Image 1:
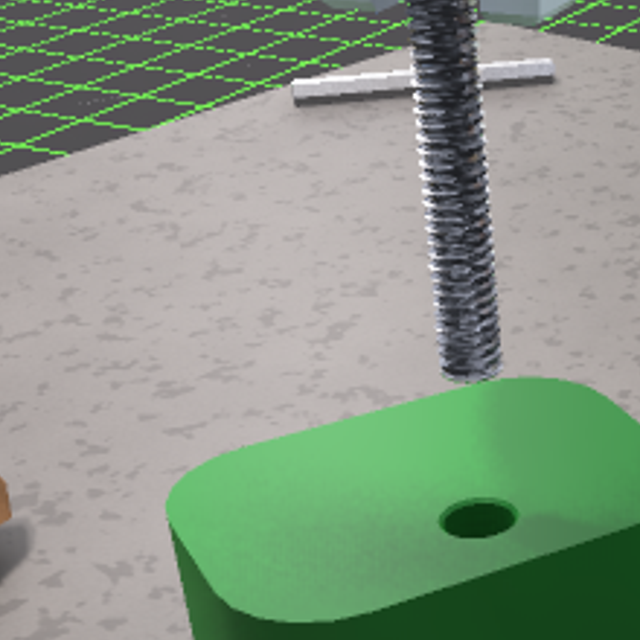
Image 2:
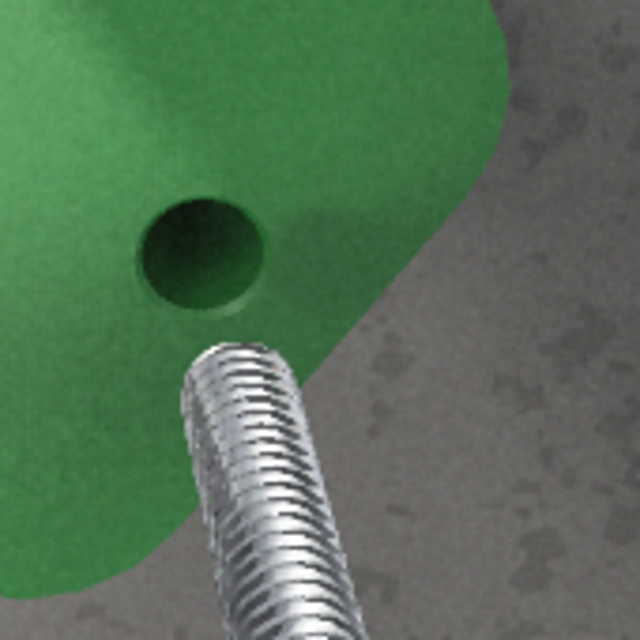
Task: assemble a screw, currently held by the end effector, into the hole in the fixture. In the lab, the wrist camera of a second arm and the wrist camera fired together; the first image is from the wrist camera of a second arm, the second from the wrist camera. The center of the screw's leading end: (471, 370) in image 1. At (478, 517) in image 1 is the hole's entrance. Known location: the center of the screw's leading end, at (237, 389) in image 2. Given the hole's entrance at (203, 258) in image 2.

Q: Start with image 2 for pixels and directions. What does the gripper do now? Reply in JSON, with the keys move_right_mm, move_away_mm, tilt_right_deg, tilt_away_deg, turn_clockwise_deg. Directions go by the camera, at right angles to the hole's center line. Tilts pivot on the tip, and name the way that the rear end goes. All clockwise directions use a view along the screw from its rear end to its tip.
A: {"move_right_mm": -0.3, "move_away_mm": 1.3, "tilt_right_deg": -1, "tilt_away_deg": 1, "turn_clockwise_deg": 0}
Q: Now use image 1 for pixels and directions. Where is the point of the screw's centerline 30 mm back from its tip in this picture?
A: (444, 47)
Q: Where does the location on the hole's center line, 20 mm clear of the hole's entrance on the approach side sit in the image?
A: (458, 329)
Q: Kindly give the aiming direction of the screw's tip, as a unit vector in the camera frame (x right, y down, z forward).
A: [0.00, 0.87, 0.49]
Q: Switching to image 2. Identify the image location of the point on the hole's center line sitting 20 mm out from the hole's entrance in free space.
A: (247, 470)
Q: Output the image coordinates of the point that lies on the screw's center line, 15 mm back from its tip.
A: (280, 573)
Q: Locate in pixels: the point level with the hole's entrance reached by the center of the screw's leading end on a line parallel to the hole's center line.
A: (204, 236)
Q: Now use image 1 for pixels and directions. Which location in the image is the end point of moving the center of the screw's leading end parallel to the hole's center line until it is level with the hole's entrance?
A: (485, 510)
